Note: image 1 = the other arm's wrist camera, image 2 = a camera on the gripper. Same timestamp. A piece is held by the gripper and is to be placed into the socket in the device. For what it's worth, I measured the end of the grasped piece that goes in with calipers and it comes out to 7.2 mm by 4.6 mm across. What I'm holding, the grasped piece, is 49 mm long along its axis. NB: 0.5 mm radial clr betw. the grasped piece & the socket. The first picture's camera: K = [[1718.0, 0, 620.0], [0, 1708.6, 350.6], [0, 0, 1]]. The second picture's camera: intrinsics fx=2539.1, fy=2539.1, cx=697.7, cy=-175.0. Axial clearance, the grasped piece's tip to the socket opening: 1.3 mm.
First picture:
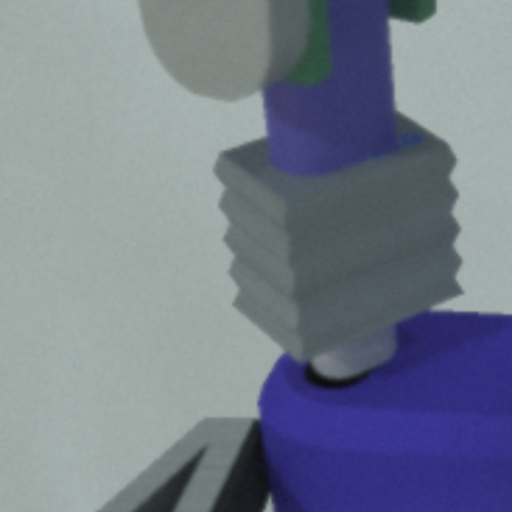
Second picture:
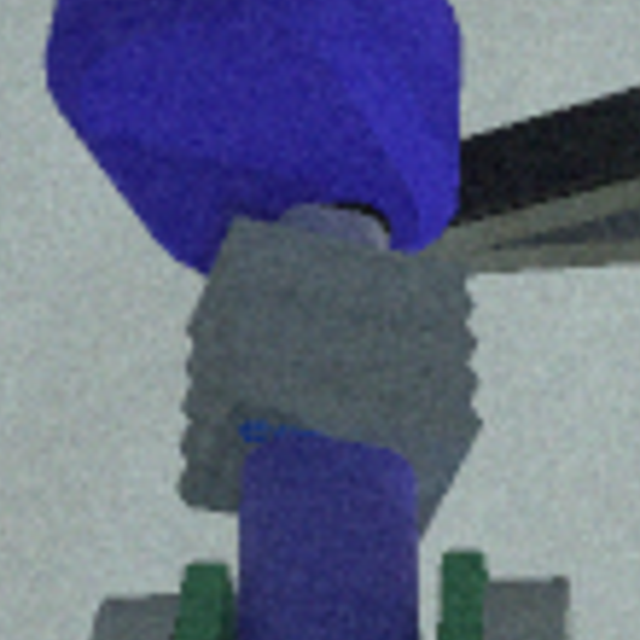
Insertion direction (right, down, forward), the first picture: [0.01, 0.85, 0.52]
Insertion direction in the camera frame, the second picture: [-0.05, -0.64, 0.77]
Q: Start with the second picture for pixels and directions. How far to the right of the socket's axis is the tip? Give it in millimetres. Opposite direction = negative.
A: 0
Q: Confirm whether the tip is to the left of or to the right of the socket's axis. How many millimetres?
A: 0 mm
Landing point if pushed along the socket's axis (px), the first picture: (356, 369)
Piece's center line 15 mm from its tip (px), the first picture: (339, 197)
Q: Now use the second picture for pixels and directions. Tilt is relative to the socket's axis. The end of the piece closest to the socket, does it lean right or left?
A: It leans left.
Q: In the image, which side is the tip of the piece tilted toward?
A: Left
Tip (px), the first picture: (354, 356)
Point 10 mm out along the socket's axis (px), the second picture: (319, 359)
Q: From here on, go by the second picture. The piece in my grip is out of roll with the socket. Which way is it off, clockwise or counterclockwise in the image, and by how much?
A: Clockwise, by 43°.
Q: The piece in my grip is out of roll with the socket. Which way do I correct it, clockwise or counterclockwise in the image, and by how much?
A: Counterclockwise, by 43°.
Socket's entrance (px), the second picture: (329, 235)
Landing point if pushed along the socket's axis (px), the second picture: (331, 217)
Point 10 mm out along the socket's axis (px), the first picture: (330, 256)
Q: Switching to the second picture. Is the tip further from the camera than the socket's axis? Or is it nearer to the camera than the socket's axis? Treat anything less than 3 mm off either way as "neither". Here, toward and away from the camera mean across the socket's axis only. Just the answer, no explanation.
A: neither
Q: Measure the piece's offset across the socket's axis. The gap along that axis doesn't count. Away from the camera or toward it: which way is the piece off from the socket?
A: toward
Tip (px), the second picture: (330, 232)
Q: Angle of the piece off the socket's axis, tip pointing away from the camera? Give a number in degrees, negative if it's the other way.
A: 4
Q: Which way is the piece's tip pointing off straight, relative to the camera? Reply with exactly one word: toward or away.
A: away
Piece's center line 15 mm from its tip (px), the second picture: (329, 416)
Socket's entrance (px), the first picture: (341, 362)
